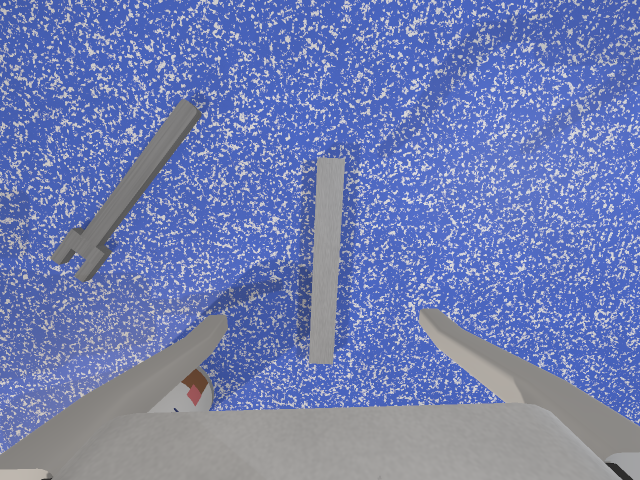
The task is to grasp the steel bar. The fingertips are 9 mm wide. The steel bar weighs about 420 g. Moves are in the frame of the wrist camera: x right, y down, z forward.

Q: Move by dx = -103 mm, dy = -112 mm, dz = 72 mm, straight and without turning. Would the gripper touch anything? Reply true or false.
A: false

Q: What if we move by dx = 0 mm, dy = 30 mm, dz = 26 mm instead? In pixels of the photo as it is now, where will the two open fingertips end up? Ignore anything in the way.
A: (242, 360) and (403, 355)

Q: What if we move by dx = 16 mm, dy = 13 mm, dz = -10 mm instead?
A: (254, 356) and (460, 350)

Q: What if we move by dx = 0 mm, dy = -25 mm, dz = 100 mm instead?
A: (266, 258) and (376, 255)

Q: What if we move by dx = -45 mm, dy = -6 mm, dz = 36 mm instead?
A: (176, 296) and (327, 291)
